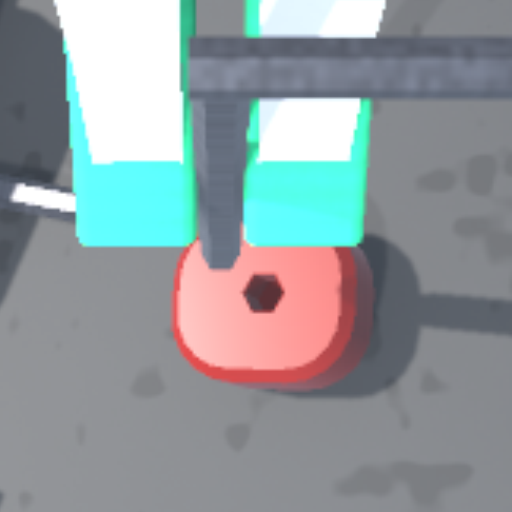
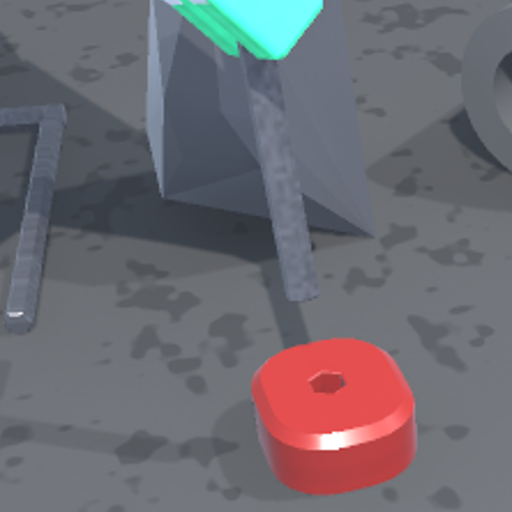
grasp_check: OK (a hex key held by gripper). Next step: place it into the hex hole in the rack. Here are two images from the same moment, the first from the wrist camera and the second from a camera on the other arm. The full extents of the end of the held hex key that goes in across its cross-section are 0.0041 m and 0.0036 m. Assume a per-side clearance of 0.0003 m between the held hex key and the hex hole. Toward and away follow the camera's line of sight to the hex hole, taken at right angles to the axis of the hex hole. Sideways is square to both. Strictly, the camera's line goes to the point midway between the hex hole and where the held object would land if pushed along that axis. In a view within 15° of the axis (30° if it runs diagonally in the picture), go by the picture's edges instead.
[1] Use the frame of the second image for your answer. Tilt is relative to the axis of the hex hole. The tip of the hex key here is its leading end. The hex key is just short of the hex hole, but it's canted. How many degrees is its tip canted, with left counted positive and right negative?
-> -5°
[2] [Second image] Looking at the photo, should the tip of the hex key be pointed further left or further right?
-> It should be pointed further left.
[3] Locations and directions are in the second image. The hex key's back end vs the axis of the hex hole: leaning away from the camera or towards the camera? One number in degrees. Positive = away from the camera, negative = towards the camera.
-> 20
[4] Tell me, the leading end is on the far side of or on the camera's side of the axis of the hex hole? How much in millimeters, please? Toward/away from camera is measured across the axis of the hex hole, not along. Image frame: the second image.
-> camera's side, 0.6 mm
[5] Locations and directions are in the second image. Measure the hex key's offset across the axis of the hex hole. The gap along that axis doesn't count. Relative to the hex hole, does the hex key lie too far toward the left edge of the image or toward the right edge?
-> It lies too far toward the left edge.
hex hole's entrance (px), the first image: (263, 292)
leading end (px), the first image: (220, 253)
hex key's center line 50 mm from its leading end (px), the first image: (220, 131)
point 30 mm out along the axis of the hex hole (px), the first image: (158, 241)
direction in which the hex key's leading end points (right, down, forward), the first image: [-0.01, 0.22, 0.97]
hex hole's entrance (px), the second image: (327, 382)
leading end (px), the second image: (303, 298)
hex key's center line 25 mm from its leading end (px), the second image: (262, 84)
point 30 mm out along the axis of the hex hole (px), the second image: (306, 169)
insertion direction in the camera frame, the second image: [0.02, 0.76, 0.65]
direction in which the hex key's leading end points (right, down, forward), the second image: [0.14, 0.92, 0.36]
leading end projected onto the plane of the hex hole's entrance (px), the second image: (313, 386)
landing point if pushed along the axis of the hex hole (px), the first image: (262, 275)
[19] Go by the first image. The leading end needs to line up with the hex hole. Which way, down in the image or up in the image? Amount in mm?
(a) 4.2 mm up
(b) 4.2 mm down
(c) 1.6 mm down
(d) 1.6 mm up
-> c
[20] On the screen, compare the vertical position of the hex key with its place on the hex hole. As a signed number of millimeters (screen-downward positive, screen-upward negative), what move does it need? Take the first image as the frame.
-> +1.6 mm
